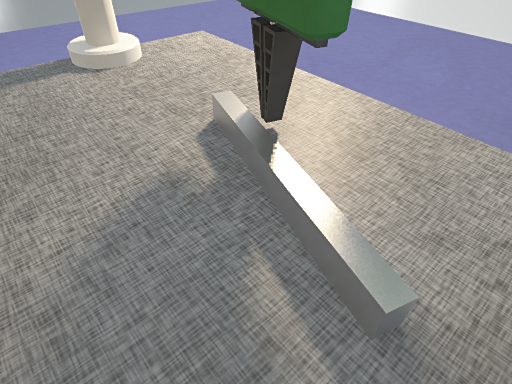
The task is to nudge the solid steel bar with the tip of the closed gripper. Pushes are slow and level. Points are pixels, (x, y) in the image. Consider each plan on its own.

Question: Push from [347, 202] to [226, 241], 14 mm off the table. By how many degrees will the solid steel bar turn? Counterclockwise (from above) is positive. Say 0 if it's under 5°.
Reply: -32

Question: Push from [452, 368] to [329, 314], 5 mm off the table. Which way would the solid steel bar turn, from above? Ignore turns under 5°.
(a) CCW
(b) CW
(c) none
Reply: b

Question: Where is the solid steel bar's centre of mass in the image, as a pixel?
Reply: [278, 174]

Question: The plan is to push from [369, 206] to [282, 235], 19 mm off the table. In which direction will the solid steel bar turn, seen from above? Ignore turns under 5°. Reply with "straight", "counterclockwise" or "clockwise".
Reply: clockwise

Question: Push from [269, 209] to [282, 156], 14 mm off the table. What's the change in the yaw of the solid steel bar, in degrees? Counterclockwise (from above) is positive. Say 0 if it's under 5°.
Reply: 0

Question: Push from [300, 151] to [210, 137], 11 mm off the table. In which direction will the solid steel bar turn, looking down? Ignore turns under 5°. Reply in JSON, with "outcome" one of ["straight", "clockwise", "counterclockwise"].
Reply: {"outcome": "counterclockwise"}
